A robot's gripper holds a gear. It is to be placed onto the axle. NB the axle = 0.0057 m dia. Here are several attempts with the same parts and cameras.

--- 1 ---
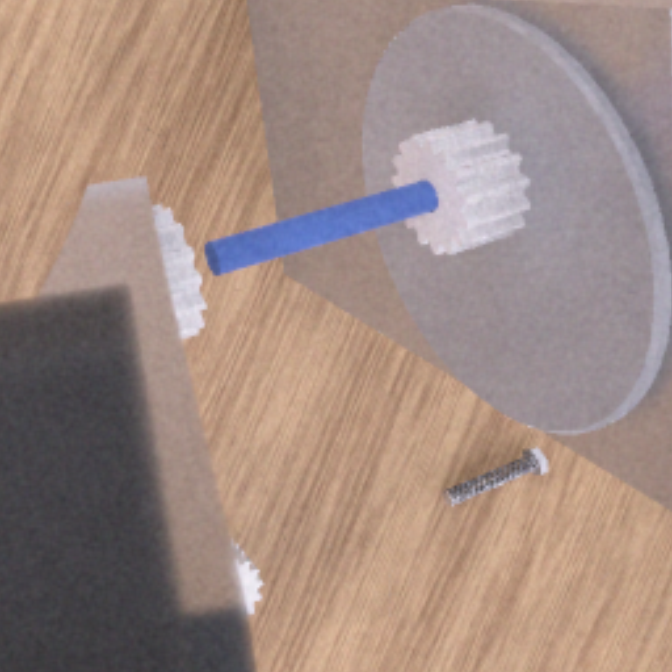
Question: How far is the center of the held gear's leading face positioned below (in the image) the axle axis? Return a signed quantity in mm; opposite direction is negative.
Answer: 0.0
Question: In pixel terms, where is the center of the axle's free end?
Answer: (212, 258)

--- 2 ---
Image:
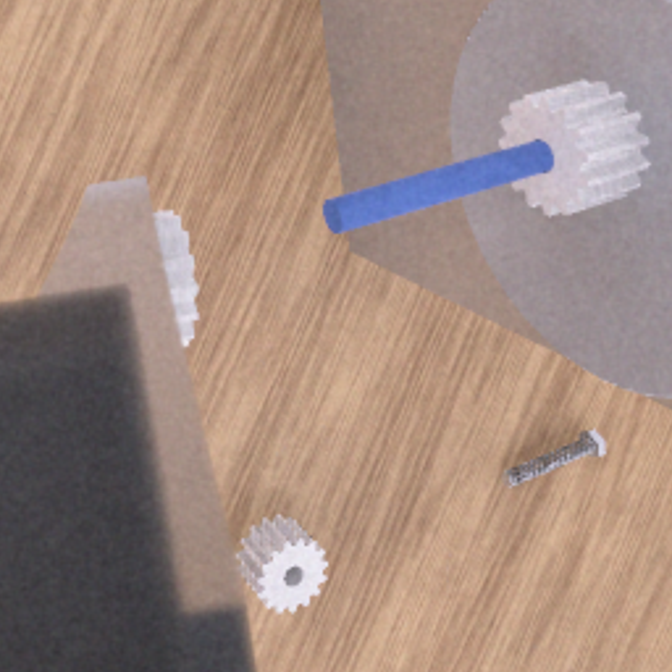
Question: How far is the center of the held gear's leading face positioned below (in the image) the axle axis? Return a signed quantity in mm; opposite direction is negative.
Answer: 2.4
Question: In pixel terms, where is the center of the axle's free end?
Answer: (332, 216)
